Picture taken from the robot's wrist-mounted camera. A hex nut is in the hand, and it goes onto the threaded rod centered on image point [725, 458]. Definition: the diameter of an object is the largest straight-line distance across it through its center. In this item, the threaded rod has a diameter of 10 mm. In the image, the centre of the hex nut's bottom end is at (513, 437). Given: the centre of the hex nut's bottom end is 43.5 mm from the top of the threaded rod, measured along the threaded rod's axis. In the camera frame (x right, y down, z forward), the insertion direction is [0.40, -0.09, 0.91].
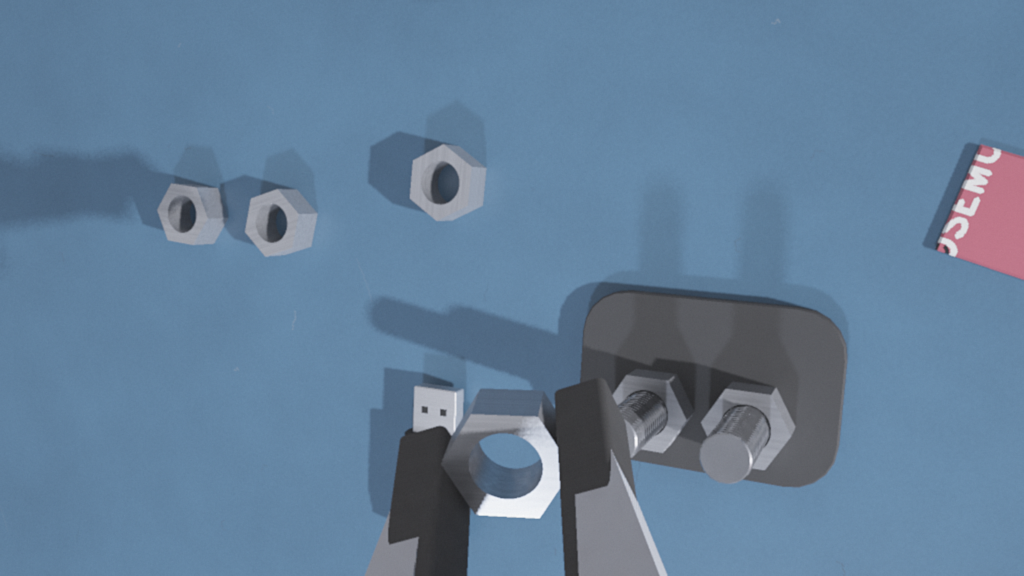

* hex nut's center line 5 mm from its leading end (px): (508, 454)
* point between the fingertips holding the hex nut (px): (512, 430)
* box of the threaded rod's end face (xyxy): [699, 433, 751, 484]
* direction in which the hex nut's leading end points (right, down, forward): [0.12, -0.33, 0.94]
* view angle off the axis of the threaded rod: 19 deg
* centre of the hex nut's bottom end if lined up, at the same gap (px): (668, 541)
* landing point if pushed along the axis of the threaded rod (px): (603, 382)
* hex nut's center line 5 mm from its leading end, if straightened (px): (499, 445)

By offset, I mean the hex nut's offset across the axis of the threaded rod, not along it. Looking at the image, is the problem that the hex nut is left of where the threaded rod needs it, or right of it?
It's left of it.

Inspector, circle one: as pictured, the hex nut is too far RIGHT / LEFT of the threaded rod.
Left

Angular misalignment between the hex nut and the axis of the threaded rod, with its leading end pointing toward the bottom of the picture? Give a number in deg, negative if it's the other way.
-14

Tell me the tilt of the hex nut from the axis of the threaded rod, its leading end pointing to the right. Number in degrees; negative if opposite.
-16

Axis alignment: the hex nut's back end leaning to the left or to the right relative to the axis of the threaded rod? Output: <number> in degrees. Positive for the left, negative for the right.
-16

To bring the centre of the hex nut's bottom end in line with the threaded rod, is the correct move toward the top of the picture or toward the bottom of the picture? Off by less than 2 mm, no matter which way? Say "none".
down

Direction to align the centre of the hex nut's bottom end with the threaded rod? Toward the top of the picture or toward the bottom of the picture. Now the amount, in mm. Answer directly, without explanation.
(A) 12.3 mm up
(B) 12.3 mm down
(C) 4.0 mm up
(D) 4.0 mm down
B
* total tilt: 21 deg
